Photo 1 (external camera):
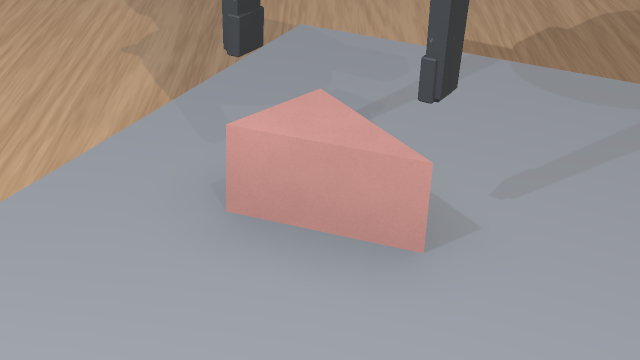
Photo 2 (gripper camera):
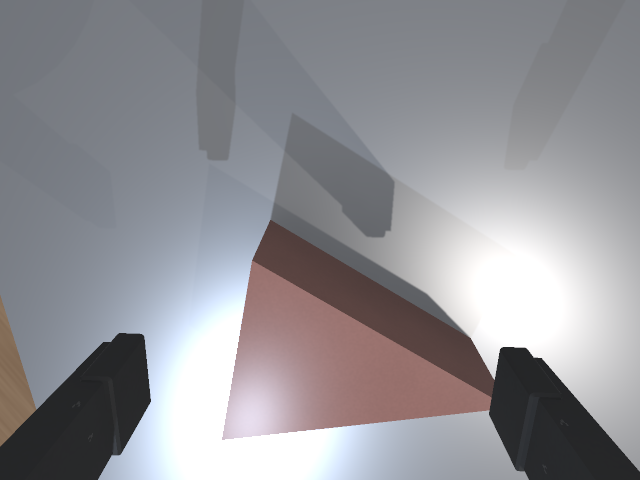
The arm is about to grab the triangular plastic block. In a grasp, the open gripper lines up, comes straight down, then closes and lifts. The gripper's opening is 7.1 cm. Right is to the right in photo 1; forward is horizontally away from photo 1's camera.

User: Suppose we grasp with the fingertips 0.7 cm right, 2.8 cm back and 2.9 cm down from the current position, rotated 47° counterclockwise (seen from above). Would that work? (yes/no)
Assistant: yes
